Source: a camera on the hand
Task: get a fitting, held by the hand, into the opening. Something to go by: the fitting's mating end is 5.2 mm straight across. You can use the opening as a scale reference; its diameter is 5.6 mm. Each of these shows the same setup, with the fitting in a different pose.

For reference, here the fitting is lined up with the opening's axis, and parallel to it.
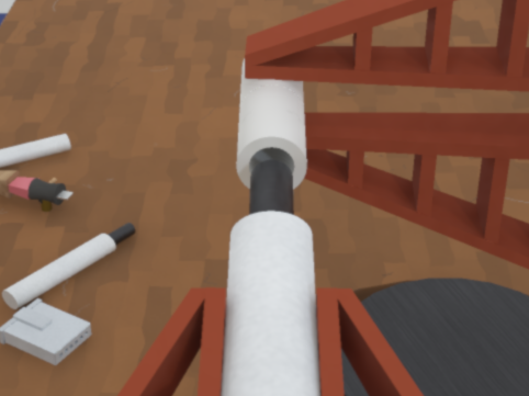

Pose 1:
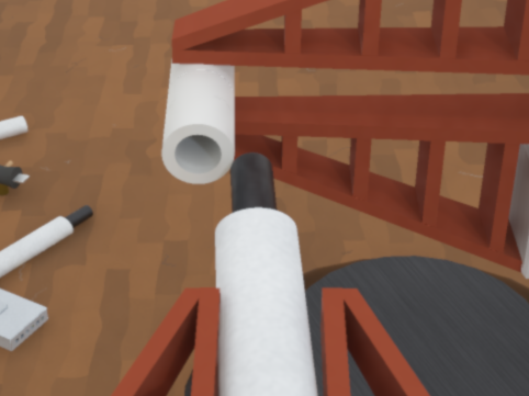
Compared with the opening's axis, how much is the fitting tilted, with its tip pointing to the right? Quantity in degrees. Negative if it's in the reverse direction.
-2

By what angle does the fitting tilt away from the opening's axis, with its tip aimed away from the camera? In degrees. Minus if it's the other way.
-1
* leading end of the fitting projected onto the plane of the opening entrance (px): (251,168)

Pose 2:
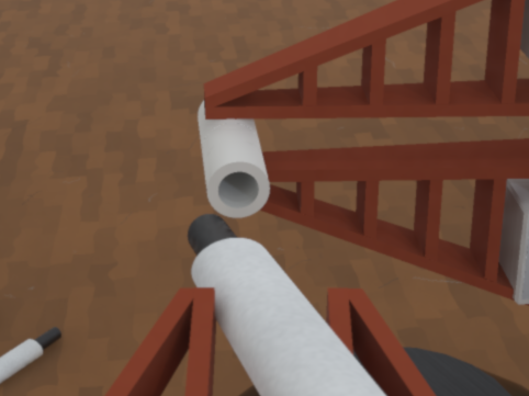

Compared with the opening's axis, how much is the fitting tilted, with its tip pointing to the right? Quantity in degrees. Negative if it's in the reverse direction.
-11

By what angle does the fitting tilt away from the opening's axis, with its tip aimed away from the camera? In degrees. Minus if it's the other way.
9
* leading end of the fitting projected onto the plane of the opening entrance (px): (200,176)

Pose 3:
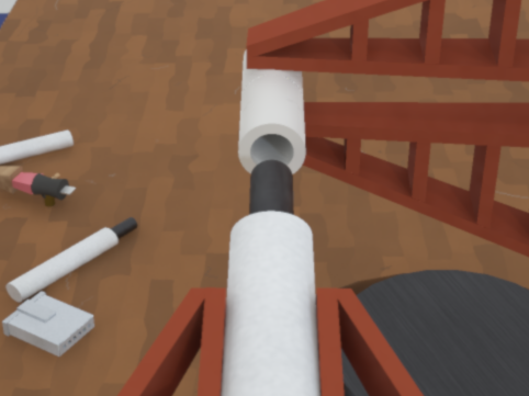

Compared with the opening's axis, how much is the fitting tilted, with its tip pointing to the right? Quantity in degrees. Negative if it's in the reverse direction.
0

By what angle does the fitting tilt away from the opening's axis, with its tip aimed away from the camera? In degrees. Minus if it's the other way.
0
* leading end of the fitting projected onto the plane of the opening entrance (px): (271,142)

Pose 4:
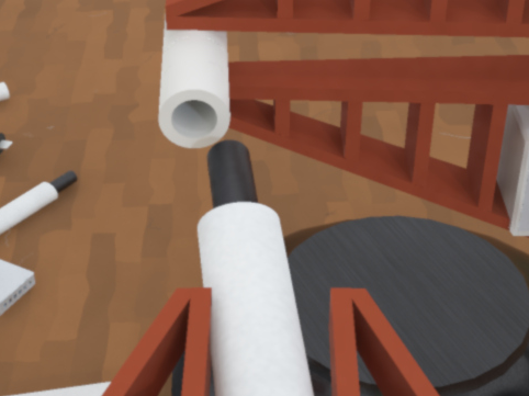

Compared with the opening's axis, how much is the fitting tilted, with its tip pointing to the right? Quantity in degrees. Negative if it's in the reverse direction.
-5

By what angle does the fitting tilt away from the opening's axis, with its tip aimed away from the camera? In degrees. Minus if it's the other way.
-4
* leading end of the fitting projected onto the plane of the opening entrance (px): (227,134)

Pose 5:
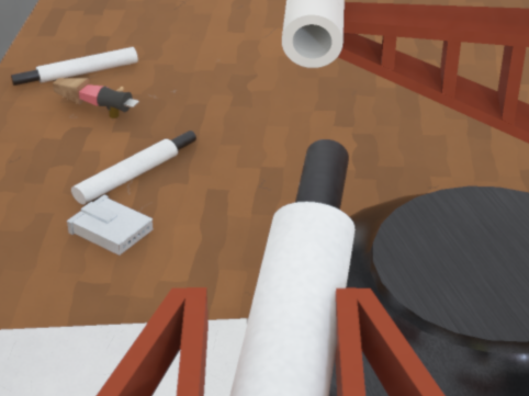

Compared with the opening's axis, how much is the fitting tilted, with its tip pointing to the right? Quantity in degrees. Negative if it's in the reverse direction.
6

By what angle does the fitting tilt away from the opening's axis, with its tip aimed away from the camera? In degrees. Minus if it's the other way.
-5
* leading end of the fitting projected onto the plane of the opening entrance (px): (333,38)

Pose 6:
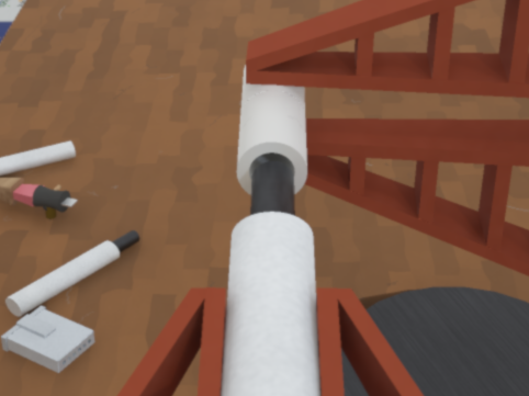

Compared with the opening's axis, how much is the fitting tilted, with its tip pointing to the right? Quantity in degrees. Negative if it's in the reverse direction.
0

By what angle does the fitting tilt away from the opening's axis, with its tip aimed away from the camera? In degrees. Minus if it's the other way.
0
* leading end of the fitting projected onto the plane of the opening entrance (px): (273,172)

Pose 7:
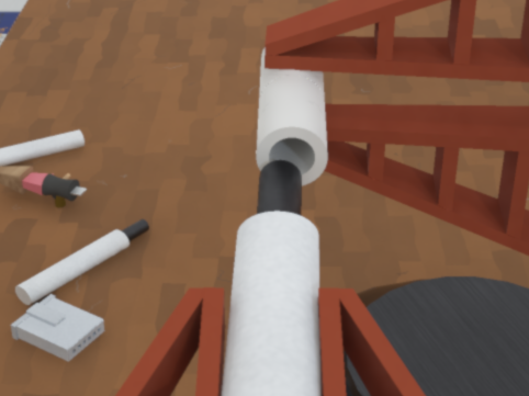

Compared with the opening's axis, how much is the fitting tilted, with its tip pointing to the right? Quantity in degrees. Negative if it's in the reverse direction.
1

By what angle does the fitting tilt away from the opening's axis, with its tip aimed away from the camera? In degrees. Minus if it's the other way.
0
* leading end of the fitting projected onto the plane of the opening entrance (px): (280,172)
